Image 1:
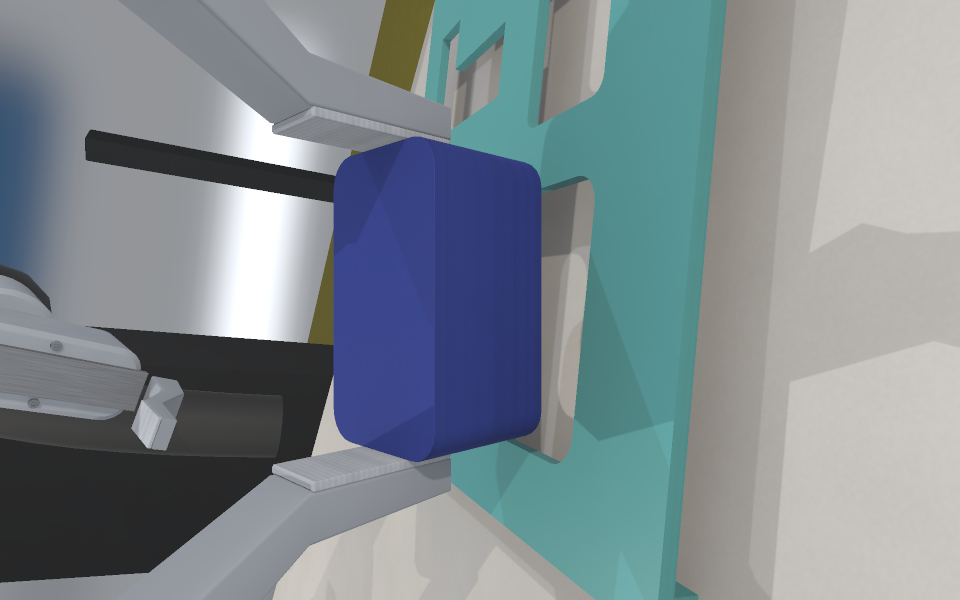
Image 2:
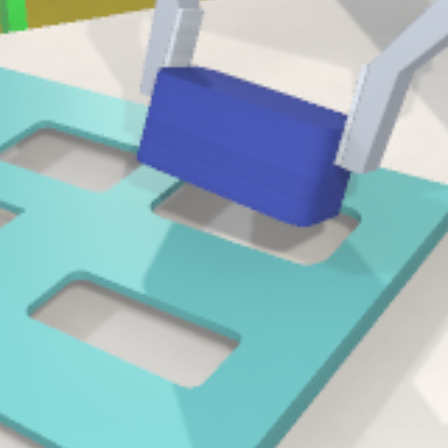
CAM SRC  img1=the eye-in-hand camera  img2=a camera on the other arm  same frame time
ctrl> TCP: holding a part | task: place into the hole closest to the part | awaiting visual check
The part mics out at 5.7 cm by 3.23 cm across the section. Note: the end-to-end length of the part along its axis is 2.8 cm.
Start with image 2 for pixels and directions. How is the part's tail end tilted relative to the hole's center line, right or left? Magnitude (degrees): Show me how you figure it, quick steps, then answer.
Leading end at [235, 185]
20 mm back along its center line: [252, 121]
If it were straight, that would be at [234, 125]
The difference has a component of 18.6 px right
At about 3.48 px/mm, that's 18.6 / 3.48 = 5.3 mm
Its tail end leans asin(5.3 / 20) = 15° that way, so its leading end points left
=> 15° right

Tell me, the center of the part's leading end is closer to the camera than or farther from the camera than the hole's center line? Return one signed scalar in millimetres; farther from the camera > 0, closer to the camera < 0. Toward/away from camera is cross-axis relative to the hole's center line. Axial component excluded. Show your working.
Image 2: leading end at [235, 185], hole at [253, 211]
Image 1: leading end at [485, 299], hole at [539, 316]
Let g be the gap along the axis, d the offset away from image 2's camera, and s the offset to the right in image 2
s ≈ -5.0 mm
In image 2 it looks 7.6 mm out along the axis: 0.85 g + 0.53 d = 7.6
In image 1 it looks 12.4 mm out along the axis: 0.87 g - 0.42 d - 0.26 s = 12.4
Solving: g = 11.1 mm, d = -3.5 mm
=> -3.5

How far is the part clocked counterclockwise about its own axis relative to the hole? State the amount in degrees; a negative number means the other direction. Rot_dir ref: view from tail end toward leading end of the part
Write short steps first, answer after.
Across its leading end, its midline runs from [155, 153] to [324, 221]
Matched to the hole, that would run from [156, 153] to [323, 221]
So it's rolled about 2° counterclockwise
=> 2

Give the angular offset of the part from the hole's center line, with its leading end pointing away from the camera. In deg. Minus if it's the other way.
-16
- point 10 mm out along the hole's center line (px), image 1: [499, 312]
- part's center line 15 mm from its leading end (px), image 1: [433, 299]
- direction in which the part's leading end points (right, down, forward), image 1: [0.71, 0.00, 0.70]
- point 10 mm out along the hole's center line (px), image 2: [252, 183]
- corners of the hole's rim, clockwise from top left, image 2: [141, 210], [200, 163], [369, 213], [316, 270]
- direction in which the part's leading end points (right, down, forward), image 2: [-0.22, 0.96, 0.18]
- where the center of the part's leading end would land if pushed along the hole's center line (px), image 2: [236, 217]
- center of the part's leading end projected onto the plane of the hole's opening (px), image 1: [529, 304]
